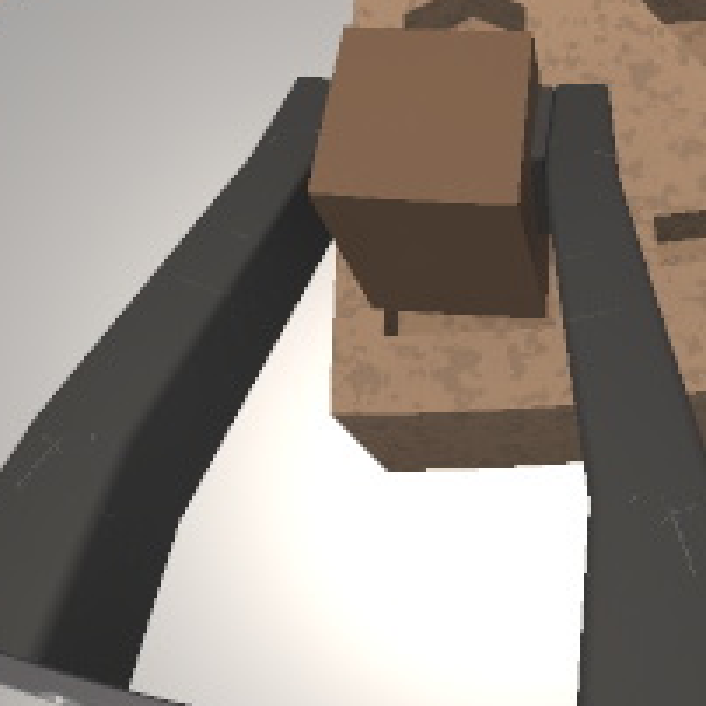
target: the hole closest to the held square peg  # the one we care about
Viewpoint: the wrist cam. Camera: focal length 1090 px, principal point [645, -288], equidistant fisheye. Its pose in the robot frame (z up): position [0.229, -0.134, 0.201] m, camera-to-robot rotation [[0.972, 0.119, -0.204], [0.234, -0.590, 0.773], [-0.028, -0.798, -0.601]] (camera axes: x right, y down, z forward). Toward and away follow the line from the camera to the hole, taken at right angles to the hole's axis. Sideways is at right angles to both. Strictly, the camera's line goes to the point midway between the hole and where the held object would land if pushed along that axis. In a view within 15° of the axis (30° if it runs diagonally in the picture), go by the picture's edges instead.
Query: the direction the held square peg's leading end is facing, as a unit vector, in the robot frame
[-0.01, 0.00, -1.00]
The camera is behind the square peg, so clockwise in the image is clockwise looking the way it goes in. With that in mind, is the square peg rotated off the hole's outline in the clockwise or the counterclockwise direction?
It's rotated off in the clockwise direction.
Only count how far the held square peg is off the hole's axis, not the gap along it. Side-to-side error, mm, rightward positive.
1.1 mm
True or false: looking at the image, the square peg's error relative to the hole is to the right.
True
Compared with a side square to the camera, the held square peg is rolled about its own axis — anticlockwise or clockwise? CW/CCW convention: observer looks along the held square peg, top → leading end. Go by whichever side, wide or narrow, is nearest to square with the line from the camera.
clockwise
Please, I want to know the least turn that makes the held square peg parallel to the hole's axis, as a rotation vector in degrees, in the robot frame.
[0, -1, 0]
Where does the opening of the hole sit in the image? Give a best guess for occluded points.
[466, 257]
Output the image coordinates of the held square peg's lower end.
[466, 238]
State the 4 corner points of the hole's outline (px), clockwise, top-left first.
[387, 190], [544, 180], [555, 326], [383, 335]
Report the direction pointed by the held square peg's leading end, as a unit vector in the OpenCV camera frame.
[0.02, 0.80, 0.60]
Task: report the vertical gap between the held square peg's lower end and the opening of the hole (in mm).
7.3 mm
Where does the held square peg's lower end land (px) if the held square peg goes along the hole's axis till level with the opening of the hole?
[473, 256]
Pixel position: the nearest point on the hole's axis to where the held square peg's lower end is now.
[459, 238]
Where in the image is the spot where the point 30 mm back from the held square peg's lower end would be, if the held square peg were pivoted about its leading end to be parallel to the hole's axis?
[432, 148]
